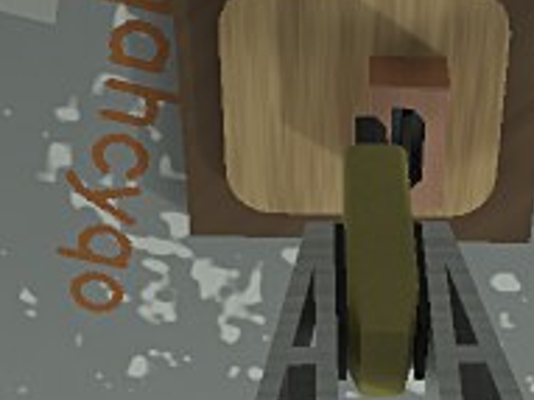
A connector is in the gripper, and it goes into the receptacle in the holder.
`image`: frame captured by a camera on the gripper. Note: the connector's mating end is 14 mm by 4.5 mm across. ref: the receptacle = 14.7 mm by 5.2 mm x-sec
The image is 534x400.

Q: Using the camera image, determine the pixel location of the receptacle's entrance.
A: (406, 150)
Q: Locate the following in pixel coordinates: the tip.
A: (370, 151)
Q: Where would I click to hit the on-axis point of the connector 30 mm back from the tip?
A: (379, 309)
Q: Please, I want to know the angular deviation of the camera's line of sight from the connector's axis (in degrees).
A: 42 degrees
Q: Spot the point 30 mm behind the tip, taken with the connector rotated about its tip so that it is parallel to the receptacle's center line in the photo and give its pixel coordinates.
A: (369, 268)
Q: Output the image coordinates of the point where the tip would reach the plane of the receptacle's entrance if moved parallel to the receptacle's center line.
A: (370, 120)
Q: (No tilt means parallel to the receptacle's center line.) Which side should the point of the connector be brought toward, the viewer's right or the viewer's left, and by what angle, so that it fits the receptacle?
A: The viewer's right, 2°
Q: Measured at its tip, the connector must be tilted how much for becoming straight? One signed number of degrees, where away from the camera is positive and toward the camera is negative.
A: +13°
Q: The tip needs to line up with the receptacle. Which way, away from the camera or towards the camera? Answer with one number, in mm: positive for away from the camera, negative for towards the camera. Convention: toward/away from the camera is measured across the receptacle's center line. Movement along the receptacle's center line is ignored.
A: 5.4
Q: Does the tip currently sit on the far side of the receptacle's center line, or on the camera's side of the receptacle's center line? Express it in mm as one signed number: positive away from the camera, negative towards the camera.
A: -5.4
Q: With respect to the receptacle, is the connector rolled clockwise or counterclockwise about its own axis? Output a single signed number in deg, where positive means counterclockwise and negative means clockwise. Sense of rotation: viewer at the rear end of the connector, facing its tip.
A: 0
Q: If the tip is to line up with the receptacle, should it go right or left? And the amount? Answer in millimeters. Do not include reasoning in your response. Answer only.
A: Right, 5.5 mm
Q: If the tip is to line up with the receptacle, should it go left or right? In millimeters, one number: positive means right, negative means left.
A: 5.5
